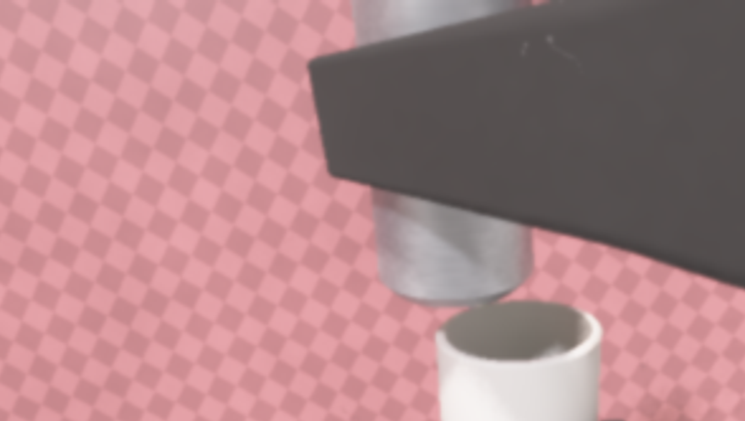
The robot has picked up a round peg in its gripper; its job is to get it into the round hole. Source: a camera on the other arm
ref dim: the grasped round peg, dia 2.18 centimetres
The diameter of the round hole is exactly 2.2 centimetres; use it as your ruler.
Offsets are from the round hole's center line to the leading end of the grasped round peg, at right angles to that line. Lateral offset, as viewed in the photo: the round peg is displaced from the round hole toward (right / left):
Left
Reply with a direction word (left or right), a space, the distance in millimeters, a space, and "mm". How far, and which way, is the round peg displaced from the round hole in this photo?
left 8.6 mm
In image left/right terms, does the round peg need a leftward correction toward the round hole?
No
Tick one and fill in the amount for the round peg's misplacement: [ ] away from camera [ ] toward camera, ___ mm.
Toward camera, 2.6 mm
